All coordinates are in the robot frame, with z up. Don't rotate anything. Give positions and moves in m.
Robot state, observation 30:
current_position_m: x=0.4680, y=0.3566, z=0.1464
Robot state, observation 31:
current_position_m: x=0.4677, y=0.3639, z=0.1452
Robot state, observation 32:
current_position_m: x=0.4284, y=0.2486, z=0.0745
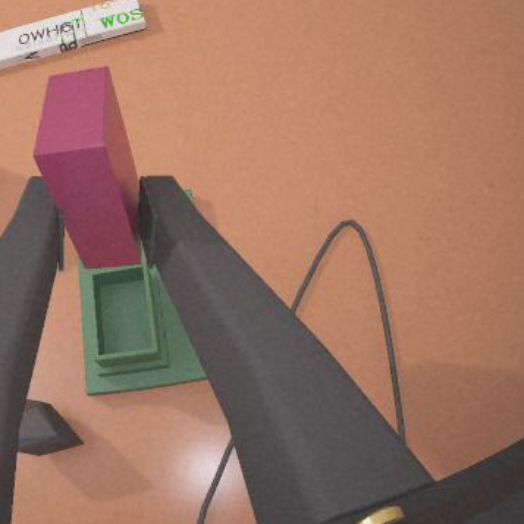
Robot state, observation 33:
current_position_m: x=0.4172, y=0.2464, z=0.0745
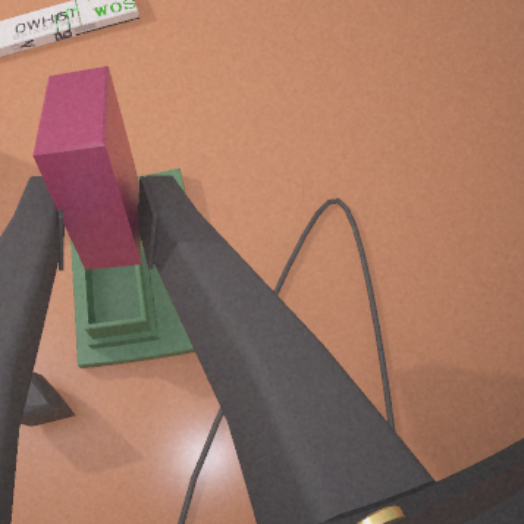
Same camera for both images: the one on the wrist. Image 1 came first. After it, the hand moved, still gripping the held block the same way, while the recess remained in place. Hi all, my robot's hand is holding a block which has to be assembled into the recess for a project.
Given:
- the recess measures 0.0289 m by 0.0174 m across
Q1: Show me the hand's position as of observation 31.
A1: x=0.4677, y=0.3639, z=0.1452
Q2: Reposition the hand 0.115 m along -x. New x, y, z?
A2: x=0.3022, y=0.2464, z=0.0745
